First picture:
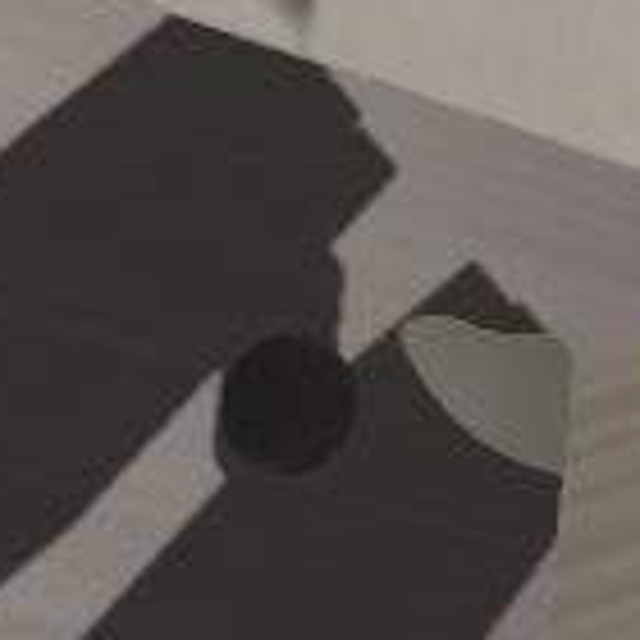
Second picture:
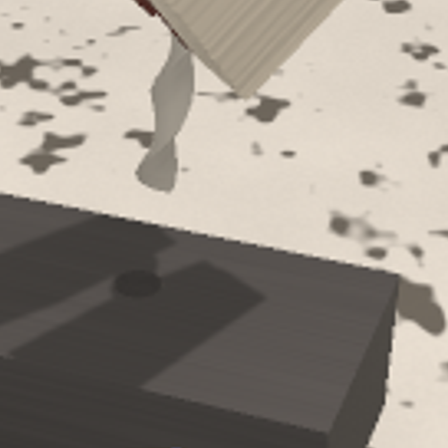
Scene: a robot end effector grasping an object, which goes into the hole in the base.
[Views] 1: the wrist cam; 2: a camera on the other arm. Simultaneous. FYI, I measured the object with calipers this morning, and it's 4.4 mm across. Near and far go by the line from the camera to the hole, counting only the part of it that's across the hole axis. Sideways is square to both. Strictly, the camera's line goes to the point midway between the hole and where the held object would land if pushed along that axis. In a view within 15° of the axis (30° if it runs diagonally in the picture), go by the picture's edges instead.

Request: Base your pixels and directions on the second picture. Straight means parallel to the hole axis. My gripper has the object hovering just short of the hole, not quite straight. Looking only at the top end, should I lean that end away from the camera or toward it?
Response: Away from the camera.
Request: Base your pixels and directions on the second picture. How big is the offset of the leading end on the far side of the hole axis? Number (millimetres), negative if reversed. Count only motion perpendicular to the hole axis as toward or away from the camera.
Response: +4
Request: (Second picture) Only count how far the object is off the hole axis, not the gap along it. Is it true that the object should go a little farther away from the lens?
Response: No
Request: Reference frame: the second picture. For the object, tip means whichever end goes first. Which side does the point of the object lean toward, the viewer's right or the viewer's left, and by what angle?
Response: The viewer's left, 8°
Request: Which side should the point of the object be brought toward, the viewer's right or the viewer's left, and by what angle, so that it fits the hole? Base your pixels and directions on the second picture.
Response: The viewer's right, 8°
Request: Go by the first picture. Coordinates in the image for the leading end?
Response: (448, 345)
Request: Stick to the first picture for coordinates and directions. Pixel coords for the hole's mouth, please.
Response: (289, 404)
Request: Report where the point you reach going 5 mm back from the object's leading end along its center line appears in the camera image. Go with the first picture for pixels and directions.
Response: (527, 394)
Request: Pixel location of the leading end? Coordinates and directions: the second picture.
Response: (154, 183)
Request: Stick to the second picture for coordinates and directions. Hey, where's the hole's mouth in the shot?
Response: (137, 283)
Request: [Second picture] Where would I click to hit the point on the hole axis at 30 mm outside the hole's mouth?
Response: (136, 24)
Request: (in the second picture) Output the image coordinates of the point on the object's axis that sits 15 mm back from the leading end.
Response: (176, 68)
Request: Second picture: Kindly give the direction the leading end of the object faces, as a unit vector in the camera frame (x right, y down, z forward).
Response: [-0.15, 0.65, 0.74]
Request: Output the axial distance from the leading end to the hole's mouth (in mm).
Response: 10 mm
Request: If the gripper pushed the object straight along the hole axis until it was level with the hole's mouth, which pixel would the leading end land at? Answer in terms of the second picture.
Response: (154, 264)
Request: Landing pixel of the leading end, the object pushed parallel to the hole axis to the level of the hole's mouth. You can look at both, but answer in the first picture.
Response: (332, 298)
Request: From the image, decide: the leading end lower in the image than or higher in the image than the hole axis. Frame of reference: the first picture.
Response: Higher
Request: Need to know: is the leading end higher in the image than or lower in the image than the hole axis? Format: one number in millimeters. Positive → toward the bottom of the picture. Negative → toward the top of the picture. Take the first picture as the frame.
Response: -4
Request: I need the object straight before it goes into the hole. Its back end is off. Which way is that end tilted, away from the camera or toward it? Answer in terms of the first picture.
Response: Away from the camera.
